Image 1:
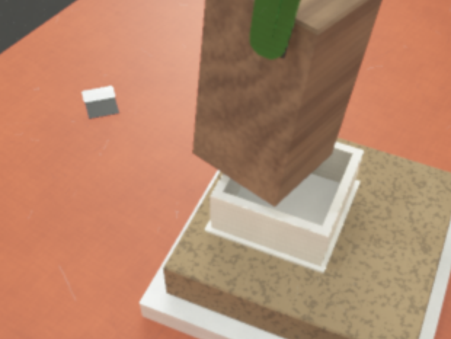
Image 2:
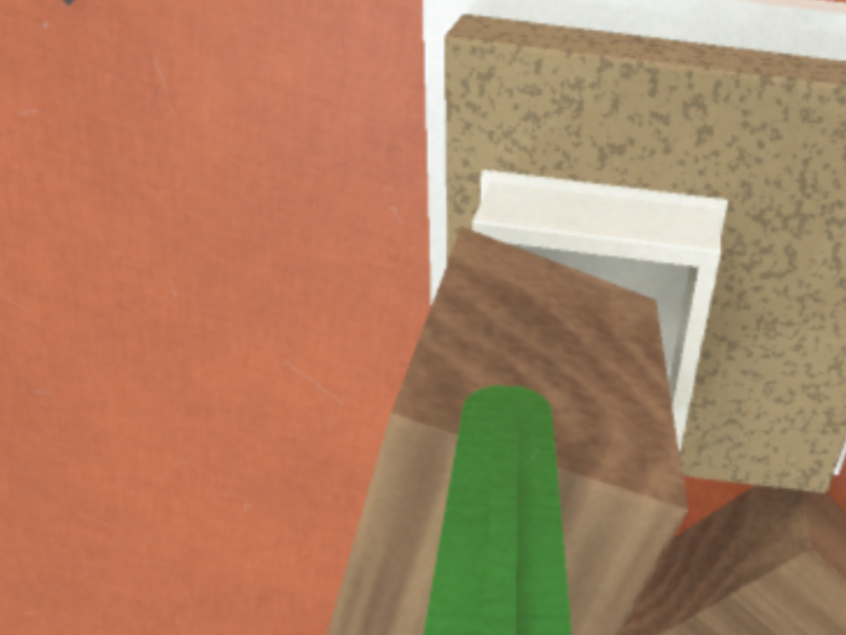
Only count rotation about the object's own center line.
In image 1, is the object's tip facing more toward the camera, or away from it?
away

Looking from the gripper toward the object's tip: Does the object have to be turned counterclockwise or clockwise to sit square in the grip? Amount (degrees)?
counterclockwise, 16 deg

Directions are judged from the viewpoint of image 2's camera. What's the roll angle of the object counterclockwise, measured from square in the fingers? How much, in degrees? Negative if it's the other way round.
-16

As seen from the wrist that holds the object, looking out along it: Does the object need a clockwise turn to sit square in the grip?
no
